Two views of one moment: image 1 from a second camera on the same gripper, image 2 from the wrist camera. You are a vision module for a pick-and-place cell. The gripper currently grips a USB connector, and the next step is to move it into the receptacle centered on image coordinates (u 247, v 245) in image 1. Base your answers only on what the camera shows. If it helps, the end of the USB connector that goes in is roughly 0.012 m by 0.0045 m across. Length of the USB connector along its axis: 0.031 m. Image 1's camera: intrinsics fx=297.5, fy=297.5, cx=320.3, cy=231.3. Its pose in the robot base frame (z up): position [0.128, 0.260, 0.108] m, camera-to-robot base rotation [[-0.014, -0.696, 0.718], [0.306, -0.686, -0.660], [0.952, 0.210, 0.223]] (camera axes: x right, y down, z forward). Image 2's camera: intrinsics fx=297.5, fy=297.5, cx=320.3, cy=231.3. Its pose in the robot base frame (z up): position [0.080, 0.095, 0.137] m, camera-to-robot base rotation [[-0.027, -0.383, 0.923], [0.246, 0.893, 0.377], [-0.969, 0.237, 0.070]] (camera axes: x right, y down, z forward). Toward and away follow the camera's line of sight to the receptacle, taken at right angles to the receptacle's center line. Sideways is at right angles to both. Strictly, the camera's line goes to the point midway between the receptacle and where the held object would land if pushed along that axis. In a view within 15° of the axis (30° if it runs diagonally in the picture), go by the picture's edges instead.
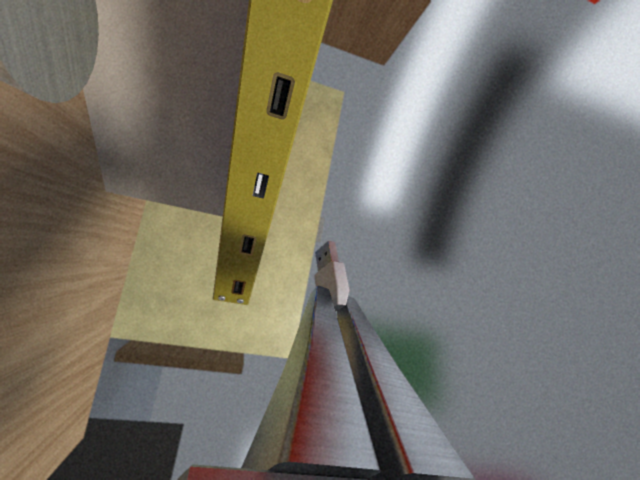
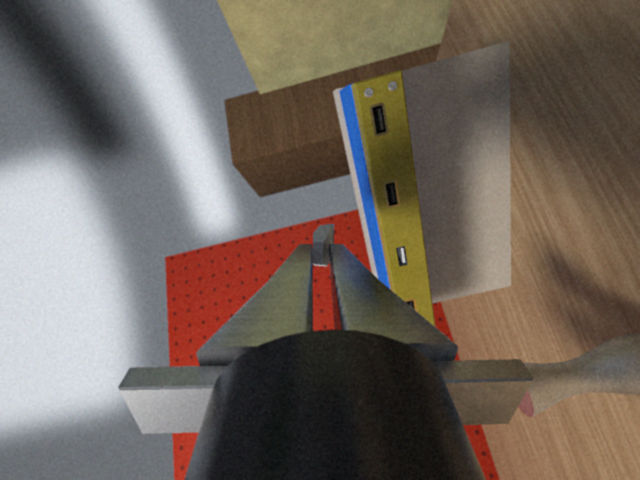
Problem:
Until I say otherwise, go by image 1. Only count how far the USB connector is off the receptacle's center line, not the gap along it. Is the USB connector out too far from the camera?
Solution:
No

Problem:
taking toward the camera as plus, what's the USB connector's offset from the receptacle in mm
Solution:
+6.6 mm

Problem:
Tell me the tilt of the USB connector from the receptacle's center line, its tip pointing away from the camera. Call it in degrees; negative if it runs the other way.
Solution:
-12.1

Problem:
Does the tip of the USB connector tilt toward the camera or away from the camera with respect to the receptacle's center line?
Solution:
Toward

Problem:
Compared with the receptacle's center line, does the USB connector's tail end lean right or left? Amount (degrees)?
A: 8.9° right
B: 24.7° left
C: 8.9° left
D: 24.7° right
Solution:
A

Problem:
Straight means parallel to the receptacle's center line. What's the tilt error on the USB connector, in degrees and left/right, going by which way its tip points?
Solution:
8.9° left

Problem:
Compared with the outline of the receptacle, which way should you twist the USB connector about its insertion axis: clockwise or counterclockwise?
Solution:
Twist it counterclockwise.

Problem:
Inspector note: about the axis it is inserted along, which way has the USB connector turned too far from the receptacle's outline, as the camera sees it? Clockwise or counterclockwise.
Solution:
clockwise

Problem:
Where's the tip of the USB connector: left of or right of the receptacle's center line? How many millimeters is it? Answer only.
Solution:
Right, 38.1 mm

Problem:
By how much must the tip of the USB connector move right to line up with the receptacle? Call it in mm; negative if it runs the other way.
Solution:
-38.1
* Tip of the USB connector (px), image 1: [324, 247]
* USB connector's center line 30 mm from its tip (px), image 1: [334, 305]
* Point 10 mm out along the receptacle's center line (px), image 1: [244, 260]
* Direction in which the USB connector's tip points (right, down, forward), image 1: [-0.14, -0.83, 0.53]
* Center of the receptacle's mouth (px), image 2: [391, 194]
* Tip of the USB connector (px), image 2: [329, 234]
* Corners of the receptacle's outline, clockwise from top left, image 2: [385, 184], [394, 181], [397, 204], [389, 206]
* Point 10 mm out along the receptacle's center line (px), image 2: [396, 199]
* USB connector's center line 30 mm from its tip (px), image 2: [318, 252]
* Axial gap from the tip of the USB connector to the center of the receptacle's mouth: 2.7 mm
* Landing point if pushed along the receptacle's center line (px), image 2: [329, 232]
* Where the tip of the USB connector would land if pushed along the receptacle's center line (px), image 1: [324, 243]
